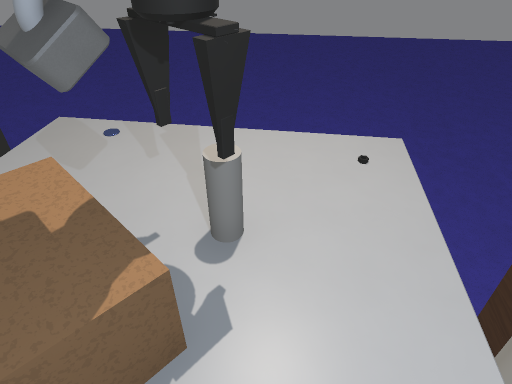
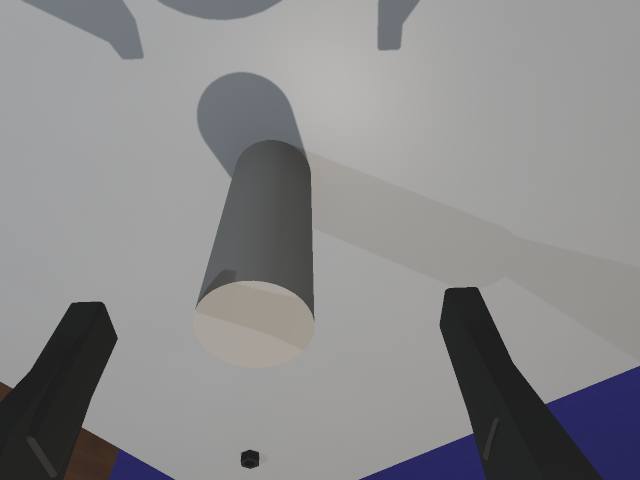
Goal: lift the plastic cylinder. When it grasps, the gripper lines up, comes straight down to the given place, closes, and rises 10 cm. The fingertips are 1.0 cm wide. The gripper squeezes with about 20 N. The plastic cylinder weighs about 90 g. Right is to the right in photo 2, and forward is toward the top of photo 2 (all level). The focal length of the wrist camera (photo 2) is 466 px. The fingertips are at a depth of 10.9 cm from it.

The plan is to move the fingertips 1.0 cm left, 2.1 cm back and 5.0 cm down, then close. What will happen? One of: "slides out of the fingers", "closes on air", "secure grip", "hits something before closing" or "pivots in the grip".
secure grip

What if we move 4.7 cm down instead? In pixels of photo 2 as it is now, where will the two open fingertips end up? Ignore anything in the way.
[162, 215] and [405, 205]
